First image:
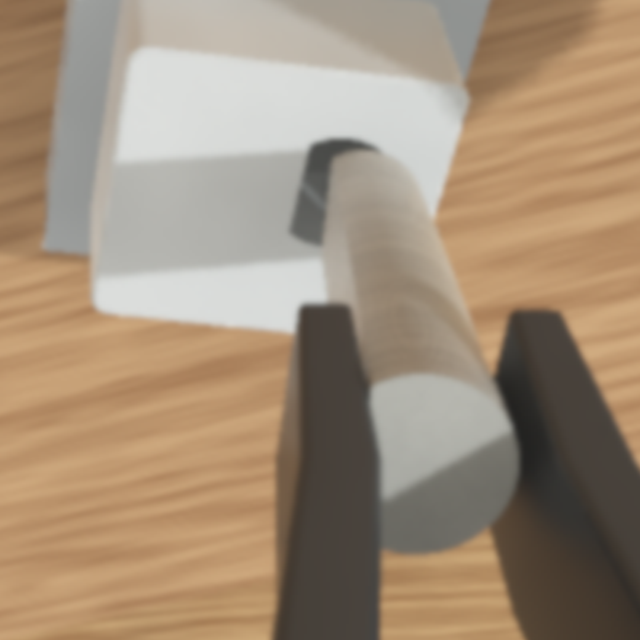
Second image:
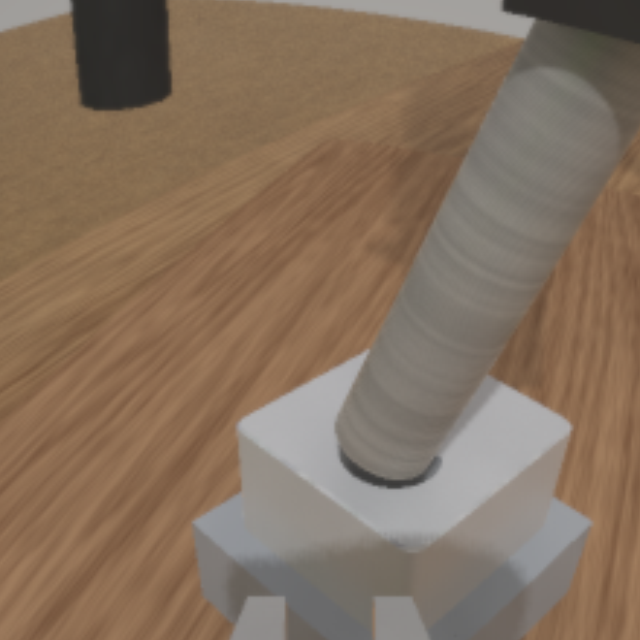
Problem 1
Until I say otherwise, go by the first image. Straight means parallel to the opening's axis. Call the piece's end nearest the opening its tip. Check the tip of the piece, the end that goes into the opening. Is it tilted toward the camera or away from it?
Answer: Away from it

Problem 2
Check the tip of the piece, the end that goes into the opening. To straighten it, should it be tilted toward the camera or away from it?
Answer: Toward the camera

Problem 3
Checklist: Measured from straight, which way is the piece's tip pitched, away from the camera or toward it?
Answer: The tip is pitched 19° away from the camera.

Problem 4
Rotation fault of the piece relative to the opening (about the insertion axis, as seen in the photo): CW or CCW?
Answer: CCW

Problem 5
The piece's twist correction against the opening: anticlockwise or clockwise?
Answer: The twist correction is clockwise.

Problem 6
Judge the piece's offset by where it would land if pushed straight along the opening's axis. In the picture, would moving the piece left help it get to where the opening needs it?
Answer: Yes

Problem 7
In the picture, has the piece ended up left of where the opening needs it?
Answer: No
